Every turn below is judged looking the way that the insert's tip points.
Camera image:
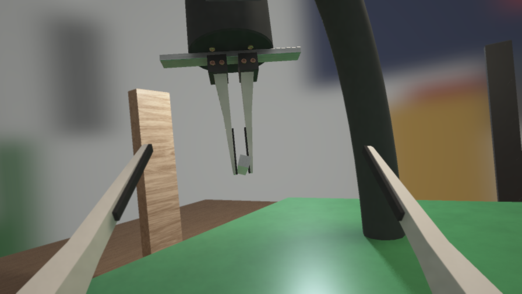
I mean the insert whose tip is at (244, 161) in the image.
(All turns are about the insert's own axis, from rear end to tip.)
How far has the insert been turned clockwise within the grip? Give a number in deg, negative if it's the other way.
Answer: -18
